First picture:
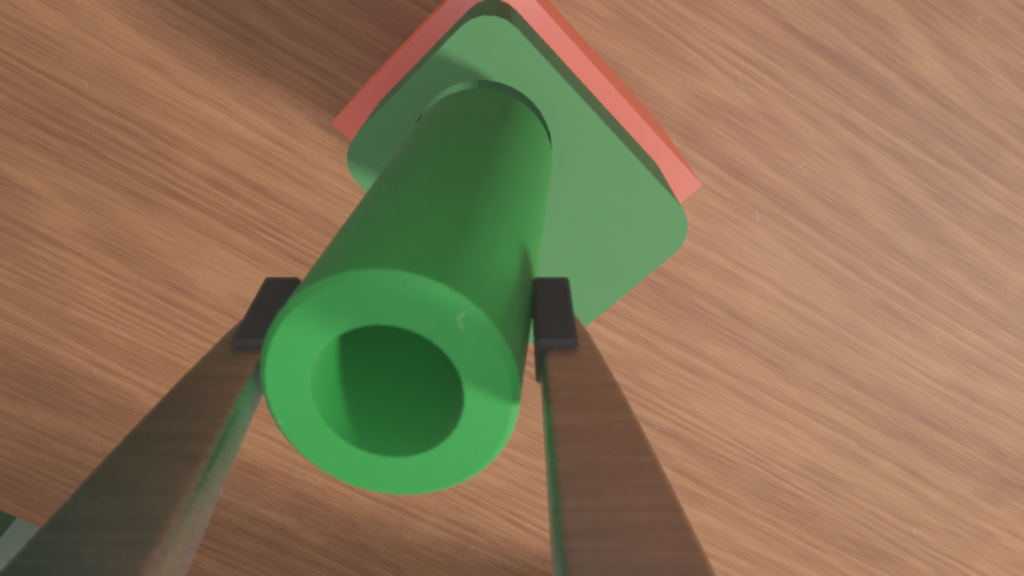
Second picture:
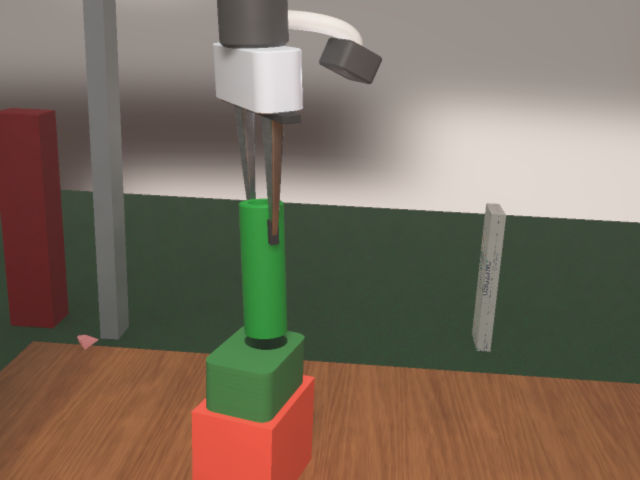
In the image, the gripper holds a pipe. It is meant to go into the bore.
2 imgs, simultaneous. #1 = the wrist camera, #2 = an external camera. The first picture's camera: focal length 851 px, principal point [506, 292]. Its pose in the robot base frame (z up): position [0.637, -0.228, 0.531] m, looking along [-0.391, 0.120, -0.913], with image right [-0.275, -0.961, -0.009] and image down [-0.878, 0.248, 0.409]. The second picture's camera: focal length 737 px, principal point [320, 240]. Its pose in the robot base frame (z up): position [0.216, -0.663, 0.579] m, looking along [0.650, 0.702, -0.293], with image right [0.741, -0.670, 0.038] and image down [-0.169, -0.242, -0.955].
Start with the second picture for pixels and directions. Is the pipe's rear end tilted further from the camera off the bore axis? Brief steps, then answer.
If it were straight, the pipe would be seen about 66° from end-on
It's seen about 70° from end-on
Its rear end leans 70 - 66 = 4° further from the camera, so its tip points nearer to the camera
So: yes

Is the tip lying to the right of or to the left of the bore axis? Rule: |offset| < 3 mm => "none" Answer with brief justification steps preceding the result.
Tip at [265, 331], bore at [266, 340]
Gap along the axis ≈ 8.9 mm
Pushed straight in, it lands at [265, 340]
Its miss has a component of 0.2 px to the left
Scale that way ≈ 1.15 px/mm
Offset = 0.2 / 1.15 = 0.2 mm
So: none
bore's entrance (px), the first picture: [481, 150]
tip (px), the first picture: [480, 160]
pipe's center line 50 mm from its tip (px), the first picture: [452, 230]
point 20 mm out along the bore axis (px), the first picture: [479, 171]
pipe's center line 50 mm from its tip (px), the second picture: [263, 275]
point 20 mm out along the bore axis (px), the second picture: [266, 319]
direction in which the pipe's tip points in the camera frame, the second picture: [0.02, 0.97, 0.23]
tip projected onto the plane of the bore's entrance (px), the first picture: [481, 151]
